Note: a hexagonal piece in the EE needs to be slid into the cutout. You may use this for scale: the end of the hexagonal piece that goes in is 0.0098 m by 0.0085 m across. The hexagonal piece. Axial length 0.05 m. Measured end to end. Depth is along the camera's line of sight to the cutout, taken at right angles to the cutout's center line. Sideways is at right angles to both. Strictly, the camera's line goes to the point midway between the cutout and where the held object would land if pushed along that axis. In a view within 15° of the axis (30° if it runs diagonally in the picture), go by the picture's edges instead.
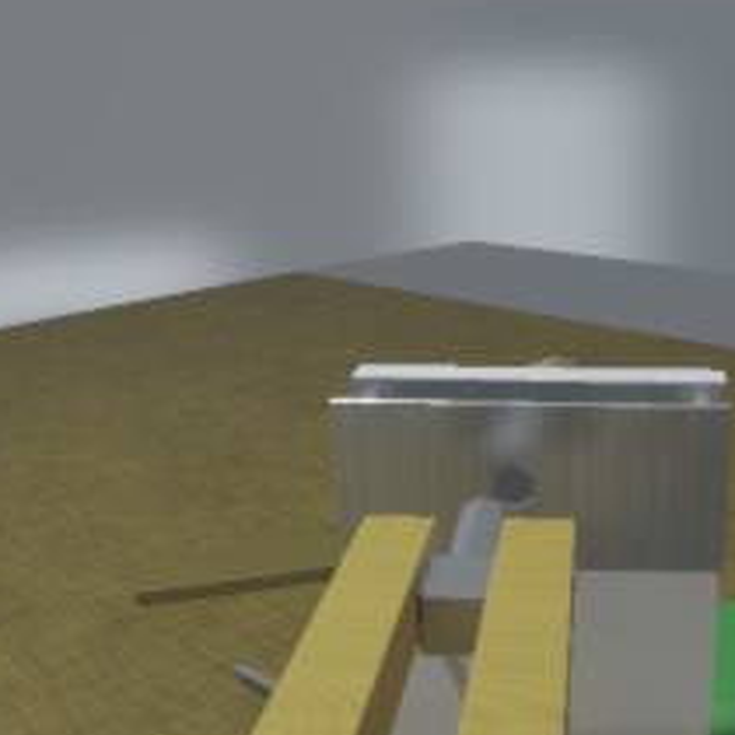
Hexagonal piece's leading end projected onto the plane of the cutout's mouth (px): (494, 487)
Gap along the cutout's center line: 17.1 mm
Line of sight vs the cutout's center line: 23 degrees
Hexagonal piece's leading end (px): (483, 516)

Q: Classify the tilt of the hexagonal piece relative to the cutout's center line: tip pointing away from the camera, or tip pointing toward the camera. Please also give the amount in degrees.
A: Away, 1 degree
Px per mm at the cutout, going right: 4.2
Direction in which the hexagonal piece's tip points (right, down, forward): [0.00, -0.21, 0.98]
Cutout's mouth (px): (513, 487)

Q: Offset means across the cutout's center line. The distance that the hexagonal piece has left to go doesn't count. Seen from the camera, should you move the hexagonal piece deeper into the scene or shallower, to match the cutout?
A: Shallower

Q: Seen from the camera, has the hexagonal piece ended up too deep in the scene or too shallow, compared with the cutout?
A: Too deep
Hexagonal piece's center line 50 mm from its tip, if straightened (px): (440, 626)
